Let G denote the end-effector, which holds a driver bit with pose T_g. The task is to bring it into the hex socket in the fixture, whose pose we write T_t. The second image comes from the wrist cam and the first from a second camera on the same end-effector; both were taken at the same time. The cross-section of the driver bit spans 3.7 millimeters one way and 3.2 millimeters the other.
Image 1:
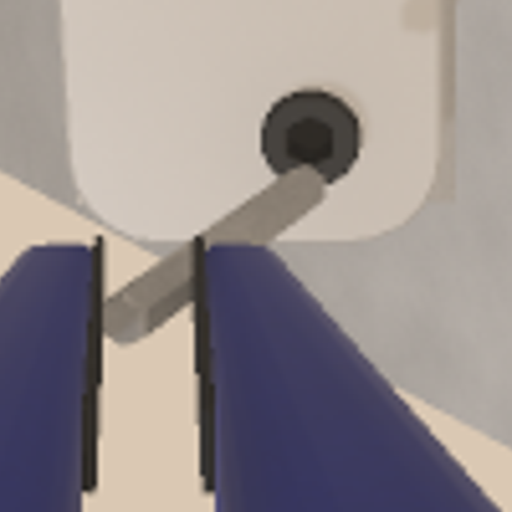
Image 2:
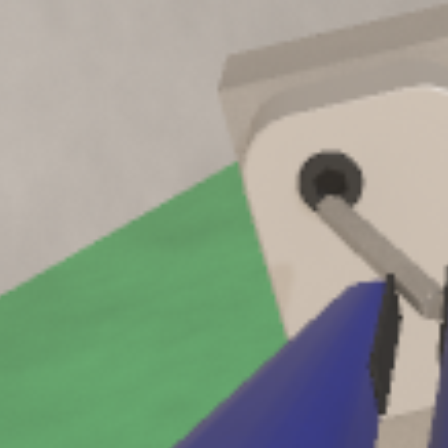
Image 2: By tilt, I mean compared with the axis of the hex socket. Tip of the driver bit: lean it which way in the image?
Right
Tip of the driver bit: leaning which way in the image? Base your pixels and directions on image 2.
Left
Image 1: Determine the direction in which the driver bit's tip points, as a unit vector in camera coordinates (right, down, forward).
[0.40, -0.24, 0.88]
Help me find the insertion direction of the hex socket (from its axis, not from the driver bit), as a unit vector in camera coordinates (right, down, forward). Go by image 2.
[-0.11, -0.35, 0.93]
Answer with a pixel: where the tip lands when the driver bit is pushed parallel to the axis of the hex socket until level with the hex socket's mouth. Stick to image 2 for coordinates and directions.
x=330, y=183
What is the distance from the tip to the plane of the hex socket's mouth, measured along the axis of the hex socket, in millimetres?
10.6 mm
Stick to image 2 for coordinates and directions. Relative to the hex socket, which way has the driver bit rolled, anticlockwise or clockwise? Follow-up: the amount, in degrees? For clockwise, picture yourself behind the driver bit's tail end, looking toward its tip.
Can't tell exactly from this view: probably between 20.0° clockwise and 9.0° anticlockwise. A closer look or another angle would help.
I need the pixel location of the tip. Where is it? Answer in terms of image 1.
x=306, y=185
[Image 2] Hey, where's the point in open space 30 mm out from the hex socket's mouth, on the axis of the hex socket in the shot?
x=331, y=262
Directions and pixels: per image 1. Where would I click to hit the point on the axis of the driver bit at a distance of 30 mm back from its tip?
x=156, y=295
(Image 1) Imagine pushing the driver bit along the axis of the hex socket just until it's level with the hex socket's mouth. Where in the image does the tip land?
x=310, y=145
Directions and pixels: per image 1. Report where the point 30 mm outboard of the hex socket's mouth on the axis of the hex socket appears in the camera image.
x=298, y=272
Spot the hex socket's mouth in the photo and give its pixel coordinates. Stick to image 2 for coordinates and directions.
x=330, y=185
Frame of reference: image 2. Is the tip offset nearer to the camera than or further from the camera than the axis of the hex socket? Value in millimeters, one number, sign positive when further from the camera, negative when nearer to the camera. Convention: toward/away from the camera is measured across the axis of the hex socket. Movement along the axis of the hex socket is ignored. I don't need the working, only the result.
-0.2
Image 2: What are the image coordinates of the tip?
x=330, y=208
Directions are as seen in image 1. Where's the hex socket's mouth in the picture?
x=310, y=142
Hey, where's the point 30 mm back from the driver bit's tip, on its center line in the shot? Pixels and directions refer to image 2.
x=417, y=288
